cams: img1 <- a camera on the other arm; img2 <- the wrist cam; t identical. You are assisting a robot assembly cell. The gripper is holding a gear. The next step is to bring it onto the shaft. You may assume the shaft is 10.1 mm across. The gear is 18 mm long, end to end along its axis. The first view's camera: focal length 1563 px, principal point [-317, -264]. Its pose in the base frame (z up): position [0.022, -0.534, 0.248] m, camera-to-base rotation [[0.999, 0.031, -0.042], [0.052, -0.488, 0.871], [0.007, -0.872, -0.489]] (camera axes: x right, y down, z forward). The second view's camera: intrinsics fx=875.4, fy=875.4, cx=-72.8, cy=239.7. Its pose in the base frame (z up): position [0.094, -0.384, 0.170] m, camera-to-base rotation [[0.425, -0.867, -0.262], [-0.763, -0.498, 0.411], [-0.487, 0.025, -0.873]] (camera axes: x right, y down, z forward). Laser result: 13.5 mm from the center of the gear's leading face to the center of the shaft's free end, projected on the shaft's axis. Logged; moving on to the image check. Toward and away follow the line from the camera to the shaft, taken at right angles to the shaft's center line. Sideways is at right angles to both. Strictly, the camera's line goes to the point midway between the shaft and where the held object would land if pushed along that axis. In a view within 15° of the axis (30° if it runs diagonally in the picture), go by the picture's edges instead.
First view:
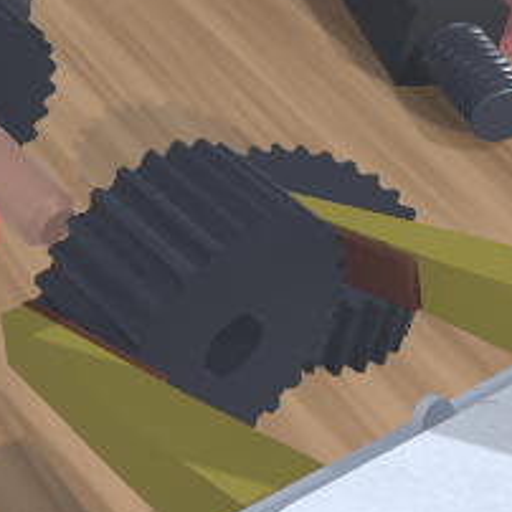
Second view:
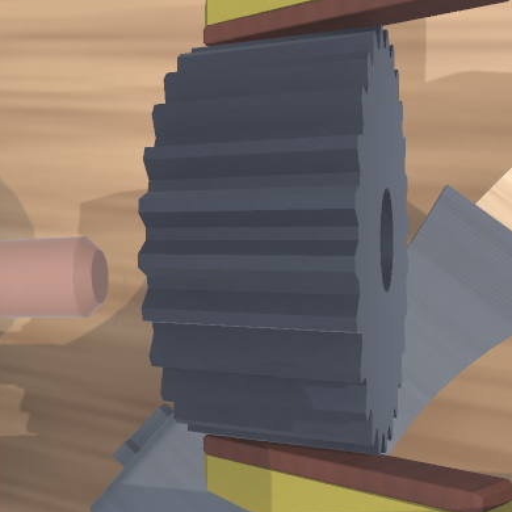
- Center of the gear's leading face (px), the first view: [142, 261]
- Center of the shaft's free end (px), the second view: [100, 276]
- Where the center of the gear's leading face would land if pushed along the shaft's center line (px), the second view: [89, 244]
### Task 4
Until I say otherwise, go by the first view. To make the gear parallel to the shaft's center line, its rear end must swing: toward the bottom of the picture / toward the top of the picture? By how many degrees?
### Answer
Down, 1°
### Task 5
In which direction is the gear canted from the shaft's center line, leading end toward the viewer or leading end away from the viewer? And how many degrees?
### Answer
Away, 5°
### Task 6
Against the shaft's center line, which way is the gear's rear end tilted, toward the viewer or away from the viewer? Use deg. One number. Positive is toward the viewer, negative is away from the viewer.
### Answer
5
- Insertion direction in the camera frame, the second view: [-0.87, 0.04, 0.49]
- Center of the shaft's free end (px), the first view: [56, 227]
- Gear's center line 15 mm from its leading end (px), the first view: [217, 330]
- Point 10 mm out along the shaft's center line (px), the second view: [182, 274]
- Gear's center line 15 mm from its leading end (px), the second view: [353, 240]
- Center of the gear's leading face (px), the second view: [205, 240]
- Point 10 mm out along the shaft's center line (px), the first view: [102, 272]
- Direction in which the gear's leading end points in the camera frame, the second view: [-0.83, 0.00, 0.56]
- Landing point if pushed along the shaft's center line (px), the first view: [79, 201]
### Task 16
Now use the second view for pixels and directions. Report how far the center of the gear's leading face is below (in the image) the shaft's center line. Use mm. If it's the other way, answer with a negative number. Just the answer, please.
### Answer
-3.9
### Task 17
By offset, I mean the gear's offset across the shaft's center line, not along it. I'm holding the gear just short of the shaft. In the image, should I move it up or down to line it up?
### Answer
down
